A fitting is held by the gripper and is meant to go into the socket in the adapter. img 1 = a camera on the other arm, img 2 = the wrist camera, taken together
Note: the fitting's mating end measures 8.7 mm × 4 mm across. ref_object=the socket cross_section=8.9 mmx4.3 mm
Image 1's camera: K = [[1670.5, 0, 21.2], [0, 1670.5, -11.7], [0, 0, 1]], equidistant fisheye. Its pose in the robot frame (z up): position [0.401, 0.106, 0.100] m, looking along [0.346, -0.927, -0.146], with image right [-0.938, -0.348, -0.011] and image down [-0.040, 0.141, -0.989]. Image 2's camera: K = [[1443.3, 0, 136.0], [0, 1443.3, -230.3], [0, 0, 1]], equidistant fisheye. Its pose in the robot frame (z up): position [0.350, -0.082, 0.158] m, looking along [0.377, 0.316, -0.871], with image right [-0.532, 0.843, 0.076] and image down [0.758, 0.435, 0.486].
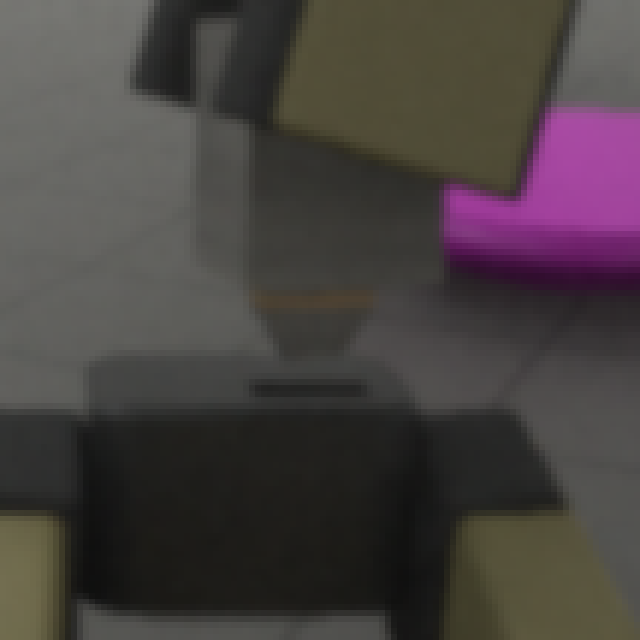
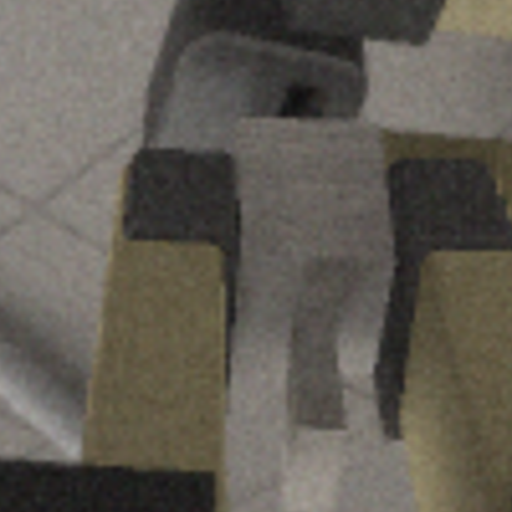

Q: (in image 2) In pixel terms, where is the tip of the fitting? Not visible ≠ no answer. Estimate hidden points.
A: [299, 136]

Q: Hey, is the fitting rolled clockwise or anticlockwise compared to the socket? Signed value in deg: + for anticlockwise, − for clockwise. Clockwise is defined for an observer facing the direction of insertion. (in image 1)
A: +12.8

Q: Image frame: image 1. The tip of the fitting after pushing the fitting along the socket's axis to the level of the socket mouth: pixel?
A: [308, 389]

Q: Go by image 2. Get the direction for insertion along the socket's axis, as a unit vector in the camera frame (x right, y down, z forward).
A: [0.06, -0.43, 0.90]

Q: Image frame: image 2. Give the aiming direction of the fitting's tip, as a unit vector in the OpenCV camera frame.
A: [0.06, -0.44, 0.90]

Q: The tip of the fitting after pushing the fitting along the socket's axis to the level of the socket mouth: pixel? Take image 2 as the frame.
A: [298, 120]

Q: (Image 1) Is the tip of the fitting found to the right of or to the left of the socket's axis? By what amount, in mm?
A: 0 mm

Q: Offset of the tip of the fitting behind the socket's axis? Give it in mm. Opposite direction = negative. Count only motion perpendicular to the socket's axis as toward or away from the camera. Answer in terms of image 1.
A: 0

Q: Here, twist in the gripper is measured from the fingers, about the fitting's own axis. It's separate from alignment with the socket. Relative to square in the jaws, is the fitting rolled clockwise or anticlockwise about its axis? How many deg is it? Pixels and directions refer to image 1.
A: 0.0°

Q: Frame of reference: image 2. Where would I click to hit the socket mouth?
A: [297, 120]

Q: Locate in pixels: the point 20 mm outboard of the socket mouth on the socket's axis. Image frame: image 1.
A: [318, 121]

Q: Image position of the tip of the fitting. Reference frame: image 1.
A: [310, 356]

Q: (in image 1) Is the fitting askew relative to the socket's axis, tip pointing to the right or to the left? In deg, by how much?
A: 0.0°

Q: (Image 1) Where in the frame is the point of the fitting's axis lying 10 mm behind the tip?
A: [315, 223]

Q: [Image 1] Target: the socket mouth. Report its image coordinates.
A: [308, 389]

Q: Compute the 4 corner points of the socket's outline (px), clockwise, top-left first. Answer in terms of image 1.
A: [246, 382], [363, 382], [372, 395], [251, 395]
